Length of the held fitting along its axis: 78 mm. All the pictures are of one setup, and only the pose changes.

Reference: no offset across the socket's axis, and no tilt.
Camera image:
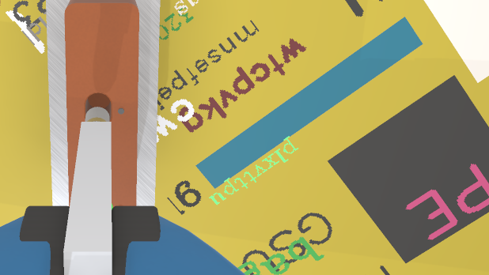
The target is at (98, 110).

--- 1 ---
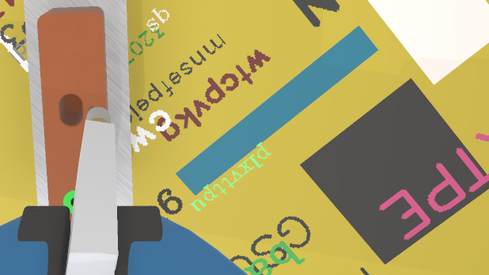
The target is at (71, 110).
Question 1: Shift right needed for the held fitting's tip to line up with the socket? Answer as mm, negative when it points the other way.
-10.5
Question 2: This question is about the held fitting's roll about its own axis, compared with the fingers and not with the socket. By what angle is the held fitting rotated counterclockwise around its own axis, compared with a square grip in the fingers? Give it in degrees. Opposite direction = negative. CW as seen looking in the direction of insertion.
-9
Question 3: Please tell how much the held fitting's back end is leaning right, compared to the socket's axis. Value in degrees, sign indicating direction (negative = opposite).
0
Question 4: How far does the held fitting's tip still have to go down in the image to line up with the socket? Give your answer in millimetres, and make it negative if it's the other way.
4.2
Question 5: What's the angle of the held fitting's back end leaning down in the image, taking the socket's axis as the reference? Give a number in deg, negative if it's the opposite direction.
5
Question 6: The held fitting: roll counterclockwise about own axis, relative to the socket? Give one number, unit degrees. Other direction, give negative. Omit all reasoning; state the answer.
-11
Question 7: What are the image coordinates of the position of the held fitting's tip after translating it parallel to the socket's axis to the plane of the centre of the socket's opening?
(99, 99)

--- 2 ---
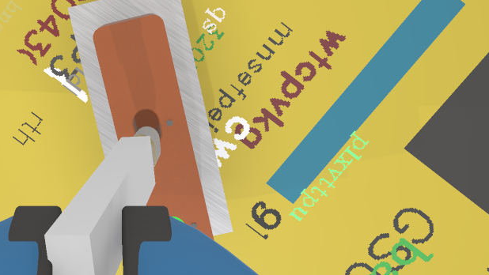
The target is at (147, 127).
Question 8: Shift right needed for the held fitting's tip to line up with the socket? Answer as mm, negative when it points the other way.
-0.6
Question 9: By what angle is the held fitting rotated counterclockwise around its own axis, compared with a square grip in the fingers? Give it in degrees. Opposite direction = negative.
7
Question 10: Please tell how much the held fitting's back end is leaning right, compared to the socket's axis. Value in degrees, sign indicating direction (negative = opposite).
-11
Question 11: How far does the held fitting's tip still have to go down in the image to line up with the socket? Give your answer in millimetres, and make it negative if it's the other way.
-2.3
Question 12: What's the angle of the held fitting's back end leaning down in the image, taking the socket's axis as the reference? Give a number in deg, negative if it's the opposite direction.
2
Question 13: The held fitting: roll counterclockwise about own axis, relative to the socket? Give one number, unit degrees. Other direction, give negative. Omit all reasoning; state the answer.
-7
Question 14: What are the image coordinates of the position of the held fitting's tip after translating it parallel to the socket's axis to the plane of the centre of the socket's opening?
(149, 134)

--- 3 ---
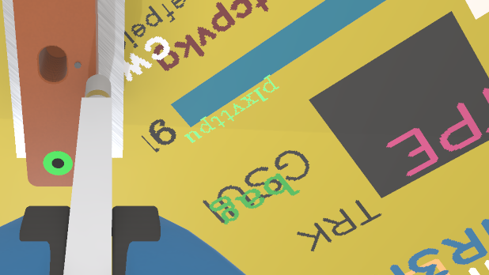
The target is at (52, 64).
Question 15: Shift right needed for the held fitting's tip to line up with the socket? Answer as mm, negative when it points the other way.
-14.5
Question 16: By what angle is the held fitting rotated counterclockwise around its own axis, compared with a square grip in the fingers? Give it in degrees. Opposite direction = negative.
0
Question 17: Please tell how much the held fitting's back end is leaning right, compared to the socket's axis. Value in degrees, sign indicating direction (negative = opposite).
0
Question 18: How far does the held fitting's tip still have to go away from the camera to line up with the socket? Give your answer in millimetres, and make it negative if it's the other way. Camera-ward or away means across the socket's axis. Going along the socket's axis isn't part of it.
-5.1
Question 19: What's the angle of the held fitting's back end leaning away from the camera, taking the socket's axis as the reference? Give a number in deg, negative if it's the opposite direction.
1
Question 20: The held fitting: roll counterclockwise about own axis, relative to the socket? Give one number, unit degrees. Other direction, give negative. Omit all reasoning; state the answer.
0
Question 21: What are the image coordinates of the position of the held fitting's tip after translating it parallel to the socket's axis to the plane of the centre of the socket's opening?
(98, 85)

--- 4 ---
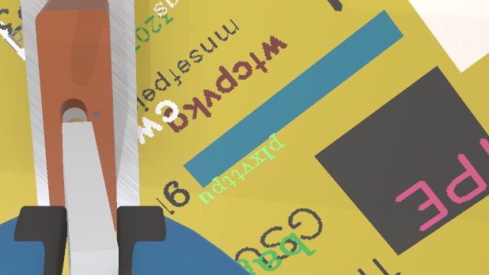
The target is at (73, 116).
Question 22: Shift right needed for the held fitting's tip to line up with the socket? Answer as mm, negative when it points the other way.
-0.4
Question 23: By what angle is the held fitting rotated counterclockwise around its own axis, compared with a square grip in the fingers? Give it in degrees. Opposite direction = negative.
0
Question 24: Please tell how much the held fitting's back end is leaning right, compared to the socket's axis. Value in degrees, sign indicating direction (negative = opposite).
6
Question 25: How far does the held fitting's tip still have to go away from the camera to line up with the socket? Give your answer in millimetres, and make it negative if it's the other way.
2.3
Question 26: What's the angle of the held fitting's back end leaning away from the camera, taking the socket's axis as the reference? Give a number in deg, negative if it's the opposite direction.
-1
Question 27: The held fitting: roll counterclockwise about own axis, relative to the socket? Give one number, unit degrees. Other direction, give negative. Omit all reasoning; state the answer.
-2
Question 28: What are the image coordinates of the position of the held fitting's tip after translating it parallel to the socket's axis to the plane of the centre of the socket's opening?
(76, 110)
